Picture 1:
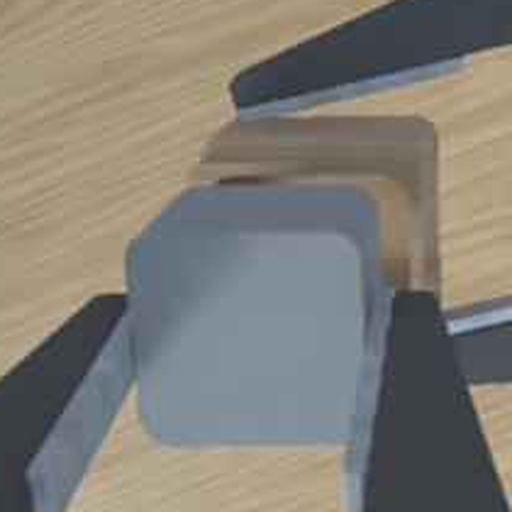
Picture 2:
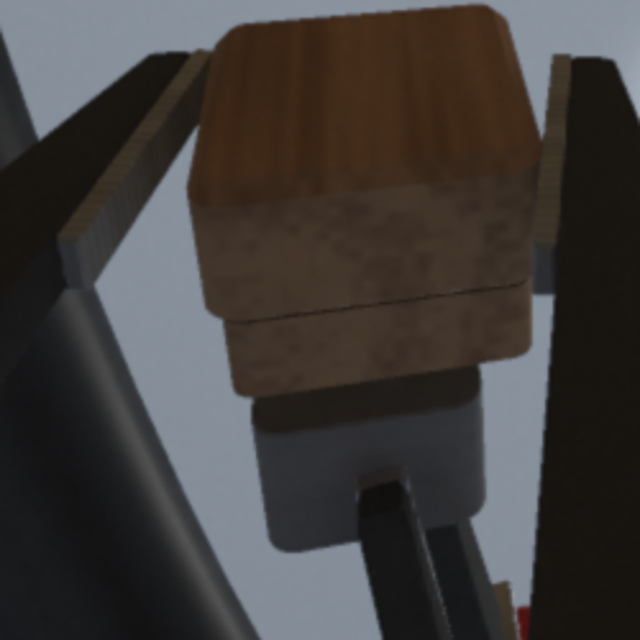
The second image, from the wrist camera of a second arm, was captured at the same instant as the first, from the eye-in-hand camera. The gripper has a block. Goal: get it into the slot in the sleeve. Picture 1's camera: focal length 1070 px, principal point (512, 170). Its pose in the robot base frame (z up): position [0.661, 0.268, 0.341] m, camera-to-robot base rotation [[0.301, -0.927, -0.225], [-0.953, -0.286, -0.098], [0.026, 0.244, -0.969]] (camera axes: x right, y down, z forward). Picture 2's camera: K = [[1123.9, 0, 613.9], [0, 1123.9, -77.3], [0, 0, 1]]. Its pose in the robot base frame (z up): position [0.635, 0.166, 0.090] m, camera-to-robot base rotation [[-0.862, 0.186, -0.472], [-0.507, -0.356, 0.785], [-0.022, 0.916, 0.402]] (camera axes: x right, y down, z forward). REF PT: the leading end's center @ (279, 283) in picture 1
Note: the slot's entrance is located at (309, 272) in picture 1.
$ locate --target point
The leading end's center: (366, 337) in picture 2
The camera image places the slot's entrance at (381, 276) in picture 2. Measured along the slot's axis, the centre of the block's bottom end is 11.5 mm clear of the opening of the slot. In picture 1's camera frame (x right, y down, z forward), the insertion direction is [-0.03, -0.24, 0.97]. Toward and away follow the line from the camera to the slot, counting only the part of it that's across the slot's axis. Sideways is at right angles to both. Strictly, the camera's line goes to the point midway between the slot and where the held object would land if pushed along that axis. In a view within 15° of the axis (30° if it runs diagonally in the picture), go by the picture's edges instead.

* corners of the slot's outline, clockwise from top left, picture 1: (200, 176), (408, 174), (413, 364), (214, 367)
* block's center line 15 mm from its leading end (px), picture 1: (258, 324)
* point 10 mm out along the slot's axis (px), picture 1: (298, 296)
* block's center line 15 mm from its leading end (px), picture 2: (373, 421)
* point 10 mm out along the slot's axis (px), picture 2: (386, 337)
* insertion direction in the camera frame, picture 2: [0.02, -0.92, -0.40]
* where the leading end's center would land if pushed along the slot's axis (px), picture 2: (360, 267)
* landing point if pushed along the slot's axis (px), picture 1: (293, 256)
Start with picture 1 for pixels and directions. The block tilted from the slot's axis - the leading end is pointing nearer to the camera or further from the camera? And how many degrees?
0 degrees
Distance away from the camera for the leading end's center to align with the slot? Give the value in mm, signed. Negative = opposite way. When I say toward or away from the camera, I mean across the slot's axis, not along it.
1.3
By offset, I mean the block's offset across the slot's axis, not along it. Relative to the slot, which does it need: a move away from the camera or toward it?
away
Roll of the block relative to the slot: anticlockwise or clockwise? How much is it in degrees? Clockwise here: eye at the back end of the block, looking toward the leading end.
0 degrees
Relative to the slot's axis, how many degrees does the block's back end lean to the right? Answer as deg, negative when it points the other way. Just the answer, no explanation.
0
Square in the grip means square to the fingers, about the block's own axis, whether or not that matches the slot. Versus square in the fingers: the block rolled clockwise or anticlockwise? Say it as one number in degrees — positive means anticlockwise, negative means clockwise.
0
